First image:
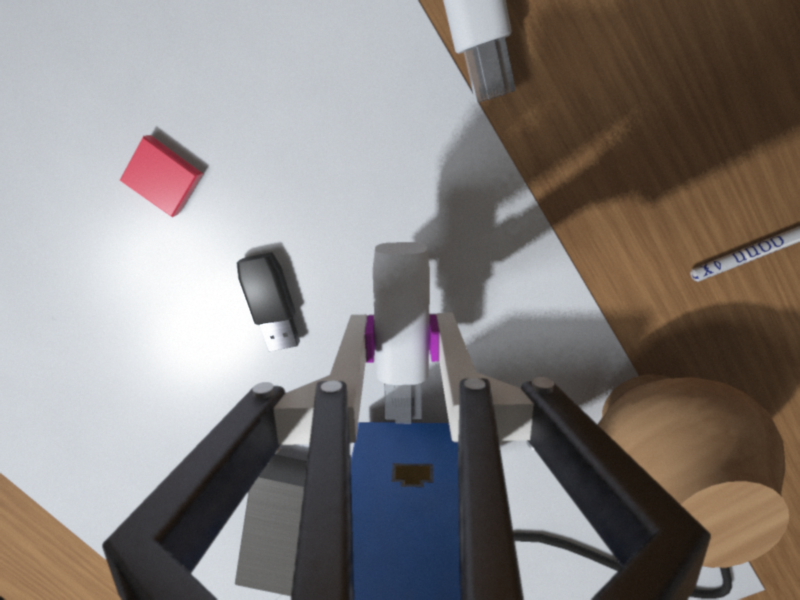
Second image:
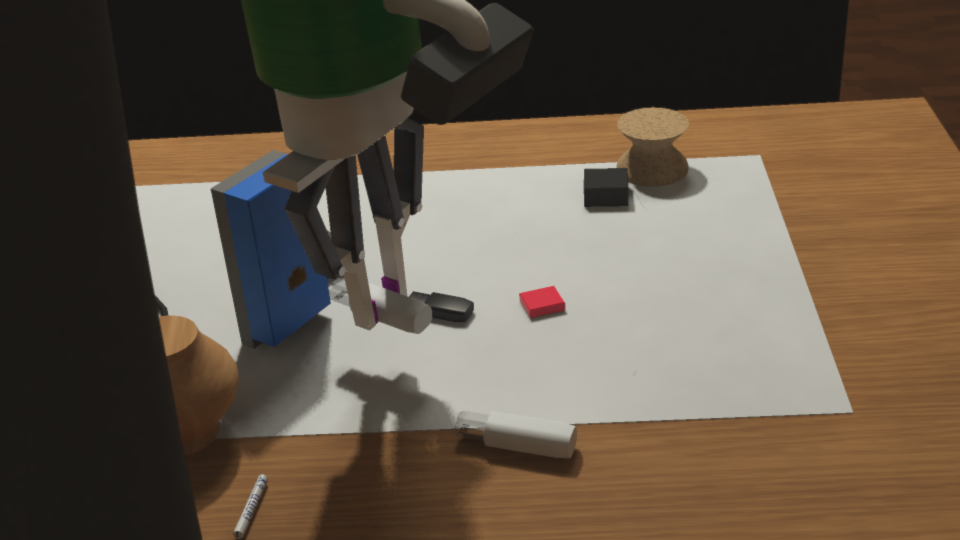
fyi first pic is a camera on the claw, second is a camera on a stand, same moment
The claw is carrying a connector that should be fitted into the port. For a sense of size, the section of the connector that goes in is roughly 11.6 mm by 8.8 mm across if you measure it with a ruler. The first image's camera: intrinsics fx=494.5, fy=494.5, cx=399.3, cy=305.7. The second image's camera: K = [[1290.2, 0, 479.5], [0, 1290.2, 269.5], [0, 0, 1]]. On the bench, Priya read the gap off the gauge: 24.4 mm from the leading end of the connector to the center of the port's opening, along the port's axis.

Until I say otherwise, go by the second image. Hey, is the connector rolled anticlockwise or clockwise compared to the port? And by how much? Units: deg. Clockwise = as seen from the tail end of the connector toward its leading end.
Anticlockwise, 3°
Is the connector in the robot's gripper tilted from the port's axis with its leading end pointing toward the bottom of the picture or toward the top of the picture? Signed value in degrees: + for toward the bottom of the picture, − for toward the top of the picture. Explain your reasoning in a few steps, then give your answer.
Leading end at x=336, y=288
50 mm back along its center line: x=413, y=316
If it were straight, that would be at x=413, y=316
The difference has a component of 0.3 px toward the bottom of the picture
At about 2.01 px/mm, that's 0.3 / 2.01 = 0.1 mm
Its tail end leans asin(0.1 / 50) = 0° that way
So: 0
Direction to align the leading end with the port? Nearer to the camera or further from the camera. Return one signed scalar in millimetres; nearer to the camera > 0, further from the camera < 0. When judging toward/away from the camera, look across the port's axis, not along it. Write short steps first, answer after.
The second image: leading end at x=336, y=288, port at x=297, y=278
The first image: leading end at x=403, y=413, port at x=412, y=472
Let g be the gap along the axis, d the offset away from the second image's camera, and s the offset downward in the second image
s ≈ -2.0 mm
In the second image it looks 20.6 mm out along the axis: 0.79 g + 0.61 d = 20.6
In the first image it looks -2.9 mm across the axis (right is positive): -0.72 d + 0.69 s = -2.9
Solving: g = 24.4 mm, d = 2.1 mm
So: 2.1
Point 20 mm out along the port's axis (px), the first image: x=412, y=424
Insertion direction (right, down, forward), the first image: [0.02, 0.92, 0.39]
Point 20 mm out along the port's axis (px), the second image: x=326, y=289
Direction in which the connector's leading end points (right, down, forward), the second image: [-0.82, -0.27, 0.50]
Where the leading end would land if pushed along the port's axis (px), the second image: x=300, y=276
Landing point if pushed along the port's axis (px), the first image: x=404, y=472
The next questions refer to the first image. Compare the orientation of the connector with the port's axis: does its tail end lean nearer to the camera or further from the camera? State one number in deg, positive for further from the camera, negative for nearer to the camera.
0
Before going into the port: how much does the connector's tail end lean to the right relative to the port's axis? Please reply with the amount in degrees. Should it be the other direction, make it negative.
0
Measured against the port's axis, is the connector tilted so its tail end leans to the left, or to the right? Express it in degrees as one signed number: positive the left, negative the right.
0
